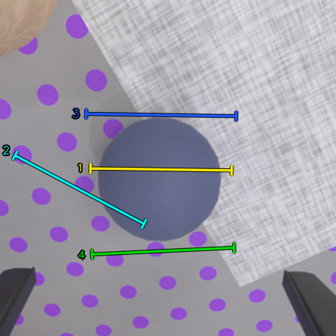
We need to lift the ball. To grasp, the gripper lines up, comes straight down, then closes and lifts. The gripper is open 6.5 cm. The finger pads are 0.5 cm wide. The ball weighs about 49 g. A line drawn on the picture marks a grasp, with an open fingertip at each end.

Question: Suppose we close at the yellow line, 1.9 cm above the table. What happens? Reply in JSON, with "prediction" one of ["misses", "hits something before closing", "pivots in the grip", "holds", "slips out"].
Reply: {"prediction": "holds"}
